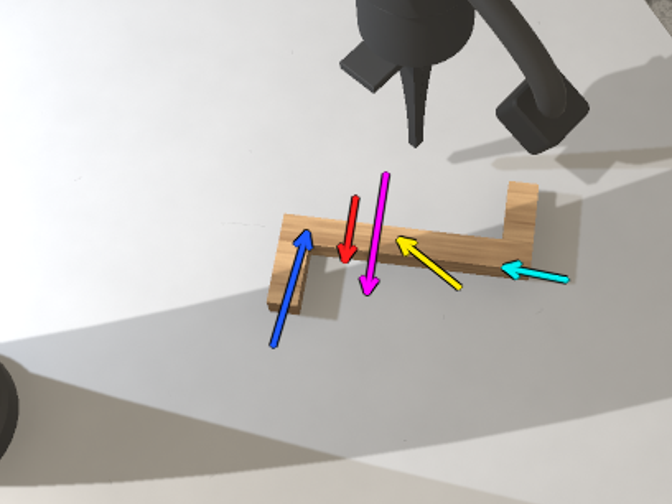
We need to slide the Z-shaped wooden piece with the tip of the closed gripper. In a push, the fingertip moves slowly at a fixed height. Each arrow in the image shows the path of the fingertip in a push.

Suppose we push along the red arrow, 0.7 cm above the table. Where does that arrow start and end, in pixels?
From [355, 198] to [345, 260]

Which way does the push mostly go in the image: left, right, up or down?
down

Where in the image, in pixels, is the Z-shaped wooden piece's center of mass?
[406, 247]

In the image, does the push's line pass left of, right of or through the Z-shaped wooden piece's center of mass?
Left of it

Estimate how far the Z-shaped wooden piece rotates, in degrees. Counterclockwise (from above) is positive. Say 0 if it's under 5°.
16
